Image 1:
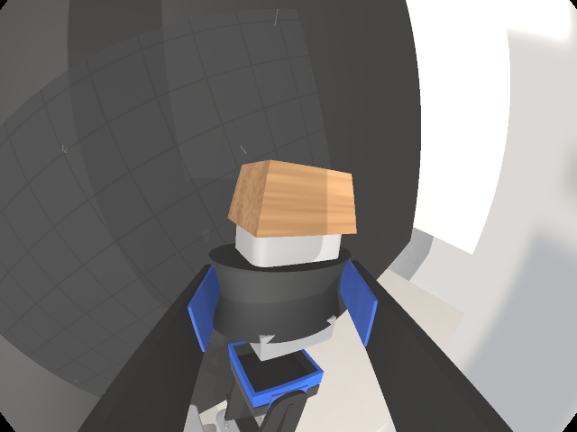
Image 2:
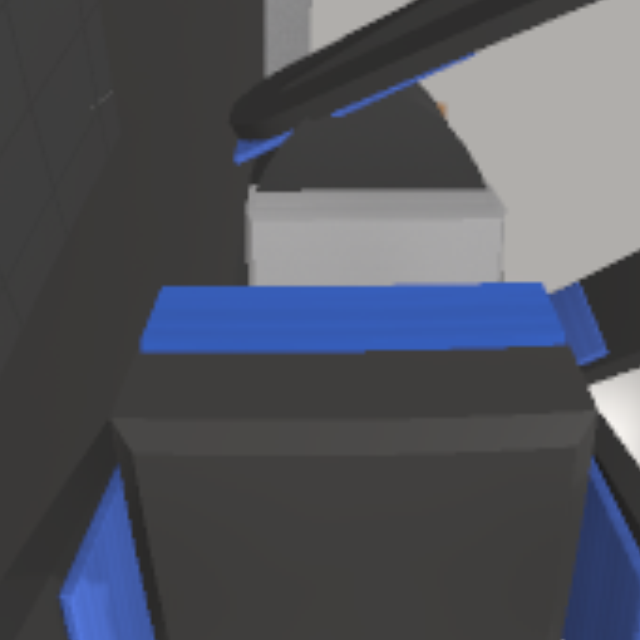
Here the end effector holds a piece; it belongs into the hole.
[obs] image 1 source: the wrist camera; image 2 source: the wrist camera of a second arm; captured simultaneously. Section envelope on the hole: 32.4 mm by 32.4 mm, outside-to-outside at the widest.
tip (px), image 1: x=279, y=329
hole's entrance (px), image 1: x=273, y=359
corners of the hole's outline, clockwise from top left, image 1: x=232, y=345, x=286, y=333, x=318, y=370, x=255, y=392
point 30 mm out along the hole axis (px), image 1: x=276, y=315
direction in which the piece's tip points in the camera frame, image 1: [-0.09, 0.99, 0.11]
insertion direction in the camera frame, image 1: [-0.08, 0.98, 0.17]
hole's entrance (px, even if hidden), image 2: x=354, y=441
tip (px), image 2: x=376, y=333
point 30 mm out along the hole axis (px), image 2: x=352, y=308
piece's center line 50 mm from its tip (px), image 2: x=352, y=205
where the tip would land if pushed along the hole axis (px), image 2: x=383, y=443
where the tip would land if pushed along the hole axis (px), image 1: x=276, y=363

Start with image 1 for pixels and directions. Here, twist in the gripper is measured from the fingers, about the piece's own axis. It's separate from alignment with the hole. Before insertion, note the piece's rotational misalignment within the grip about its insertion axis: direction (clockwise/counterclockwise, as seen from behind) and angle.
Counterclockwise, 27.5°

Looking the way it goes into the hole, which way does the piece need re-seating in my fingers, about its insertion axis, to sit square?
Clockwise

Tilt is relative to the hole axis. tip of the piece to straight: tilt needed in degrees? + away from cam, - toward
+3.9°

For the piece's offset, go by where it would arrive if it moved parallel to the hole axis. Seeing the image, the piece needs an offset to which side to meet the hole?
The left

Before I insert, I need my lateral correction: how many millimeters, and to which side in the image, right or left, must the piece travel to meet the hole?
1.6 mm, left

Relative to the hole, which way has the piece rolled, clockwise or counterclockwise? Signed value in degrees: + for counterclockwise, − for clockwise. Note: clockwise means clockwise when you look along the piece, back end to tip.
1.3

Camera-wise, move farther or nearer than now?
Farther

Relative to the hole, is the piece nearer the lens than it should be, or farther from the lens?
Nearer
